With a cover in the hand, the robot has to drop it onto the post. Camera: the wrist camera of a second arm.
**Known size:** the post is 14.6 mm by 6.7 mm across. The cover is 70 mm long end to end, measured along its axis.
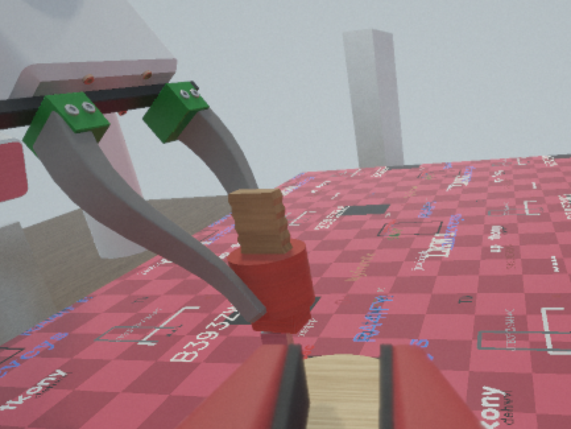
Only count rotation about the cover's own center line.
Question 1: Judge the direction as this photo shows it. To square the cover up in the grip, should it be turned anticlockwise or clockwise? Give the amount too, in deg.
0°
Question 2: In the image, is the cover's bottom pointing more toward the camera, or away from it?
Away
